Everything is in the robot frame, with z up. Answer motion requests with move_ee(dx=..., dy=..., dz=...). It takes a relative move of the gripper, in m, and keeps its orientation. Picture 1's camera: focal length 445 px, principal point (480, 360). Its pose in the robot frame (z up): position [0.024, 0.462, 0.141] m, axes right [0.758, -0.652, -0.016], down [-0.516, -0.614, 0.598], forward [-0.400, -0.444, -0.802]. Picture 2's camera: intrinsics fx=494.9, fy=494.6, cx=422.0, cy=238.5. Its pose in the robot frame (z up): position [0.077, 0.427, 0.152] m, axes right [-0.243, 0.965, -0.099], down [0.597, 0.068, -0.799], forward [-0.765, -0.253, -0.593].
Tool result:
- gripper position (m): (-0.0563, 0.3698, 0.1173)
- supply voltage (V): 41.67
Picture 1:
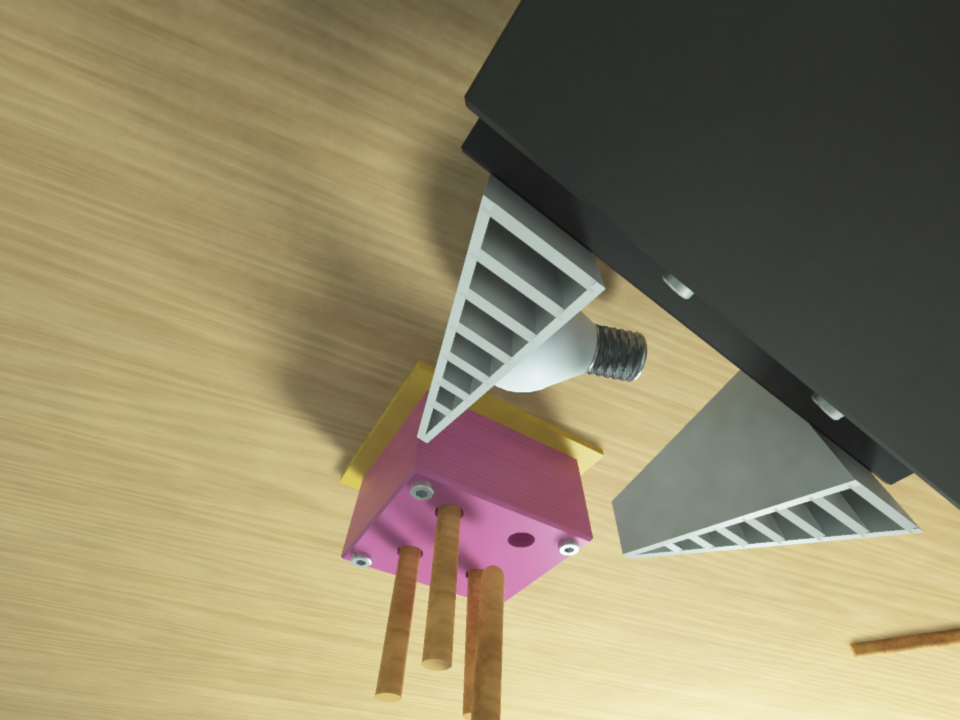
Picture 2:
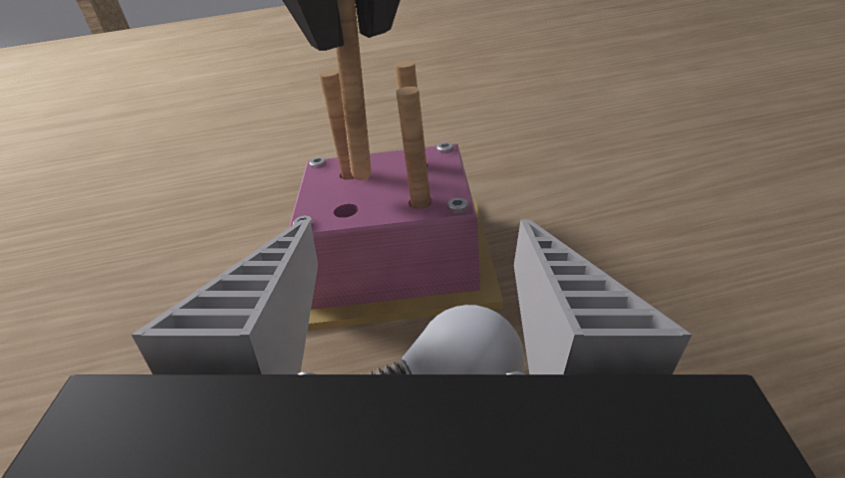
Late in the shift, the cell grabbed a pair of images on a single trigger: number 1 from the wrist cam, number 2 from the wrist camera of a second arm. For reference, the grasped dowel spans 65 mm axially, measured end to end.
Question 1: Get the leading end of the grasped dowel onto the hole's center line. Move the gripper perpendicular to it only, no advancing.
move_ee(dx=0.0071, dy=-0.0048, dz=0.0000)
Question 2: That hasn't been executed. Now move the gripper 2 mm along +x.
move_ee(dx=0.0020, dy=0.0000, dz=0.0000)
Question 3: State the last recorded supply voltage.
41.67 V
